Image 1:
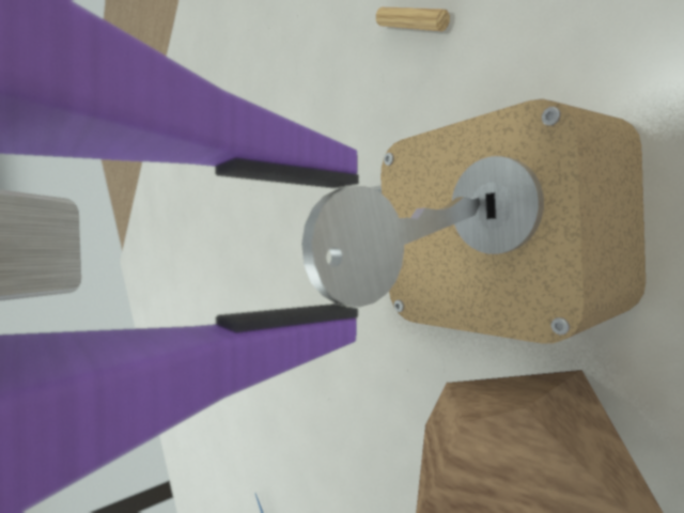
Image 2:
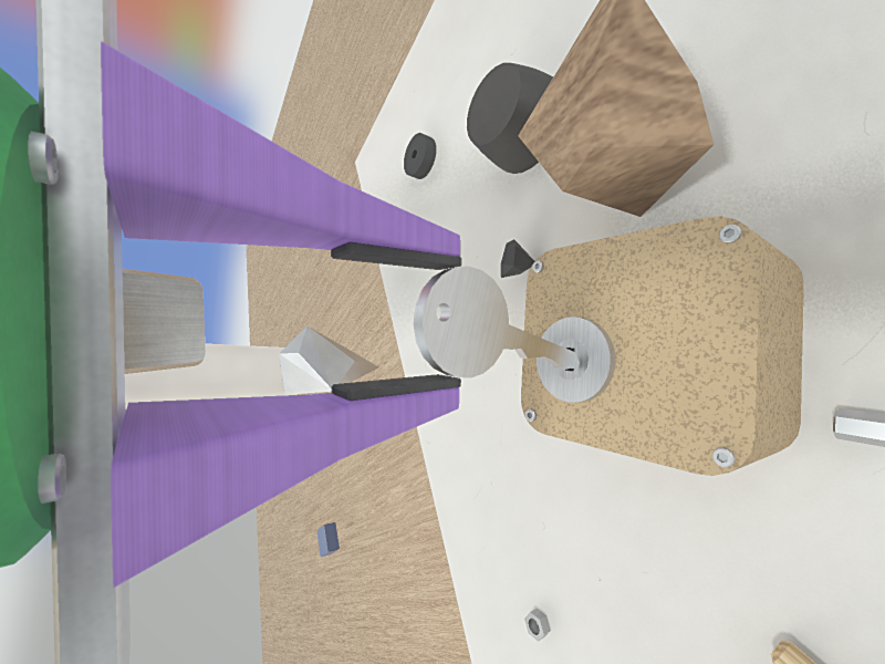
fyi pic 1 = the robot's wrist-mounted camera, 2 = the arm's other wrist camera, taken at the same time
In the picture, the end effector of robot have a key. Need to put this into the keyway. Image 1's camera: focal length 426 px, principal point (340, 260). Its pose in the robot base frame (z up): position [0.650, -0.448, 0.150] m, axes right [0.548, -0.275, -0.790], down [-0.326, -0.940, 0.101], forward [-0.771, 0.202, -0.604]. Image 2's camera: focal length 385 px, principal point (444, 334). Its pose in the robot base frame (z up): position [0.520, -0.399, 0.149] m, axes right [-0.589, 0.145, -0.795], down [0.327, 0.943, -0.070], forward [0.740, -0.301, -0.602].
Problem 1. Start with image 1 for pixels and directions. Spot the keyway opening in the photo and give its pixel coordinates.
(490, 205)
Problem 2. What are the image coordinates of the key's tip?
(475, 201)
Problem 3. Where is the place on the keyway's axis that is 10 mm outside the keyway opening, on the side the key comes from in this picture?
(468, 206)
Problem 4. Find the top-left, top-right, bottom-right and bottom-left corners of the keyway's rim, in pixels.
(485, 193), (495, 191), (496, 218), (486, 219)
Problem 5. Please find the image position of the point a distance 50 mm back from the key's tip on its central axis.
(338, 253)
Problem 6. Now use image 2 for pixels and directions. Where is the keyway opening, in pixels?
(570, 359)
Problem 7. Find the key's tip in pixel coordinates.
(575, 365)
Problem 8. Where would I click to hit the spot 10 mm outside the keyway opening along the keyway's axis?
(549, 358)
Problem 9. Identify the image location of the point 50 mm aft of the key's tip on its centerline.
(447, 316)
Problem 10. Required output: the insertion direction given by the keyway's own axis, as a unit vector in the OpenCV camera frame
[0.80, 0.07, 0.60]
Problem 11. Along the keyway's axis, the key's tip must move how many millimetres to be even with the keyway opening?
2.1 mm
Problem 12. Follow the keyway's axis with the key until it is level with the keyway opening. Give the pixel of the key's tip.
(579, 365)
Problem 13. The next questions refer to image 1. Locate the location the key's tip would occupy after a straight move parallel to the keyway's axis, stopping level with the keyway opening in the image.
(480, 200)
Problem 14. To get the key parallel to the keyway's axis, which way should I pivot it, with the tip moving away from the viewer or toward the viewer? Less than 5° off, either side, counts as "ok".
ok
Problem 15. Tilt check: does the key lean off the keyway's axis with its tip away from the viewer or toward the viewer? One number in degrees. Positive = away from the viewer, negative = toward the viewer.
1
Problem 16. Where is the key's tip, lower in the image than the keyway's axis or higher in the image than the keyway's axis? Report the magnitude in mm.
Higher, 1.5 mm
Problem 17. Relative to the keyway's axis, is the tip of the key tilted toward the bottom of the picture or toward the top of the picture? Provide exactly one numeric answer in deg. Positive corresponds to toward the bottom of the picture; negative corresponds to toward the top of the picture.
-12
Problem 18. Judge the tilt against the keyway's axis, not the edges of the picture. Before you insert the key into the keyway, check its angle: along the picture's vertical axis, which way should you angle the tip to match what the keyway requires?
Down
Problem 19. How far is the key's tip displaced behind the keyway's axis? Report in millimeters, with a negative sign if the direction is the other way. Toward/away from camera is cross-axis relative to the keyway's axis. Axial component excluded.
3.4
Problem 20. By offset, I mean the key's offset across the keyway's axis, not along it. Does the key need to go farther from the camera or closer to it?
Closer to the camera, by 3.4 mm.
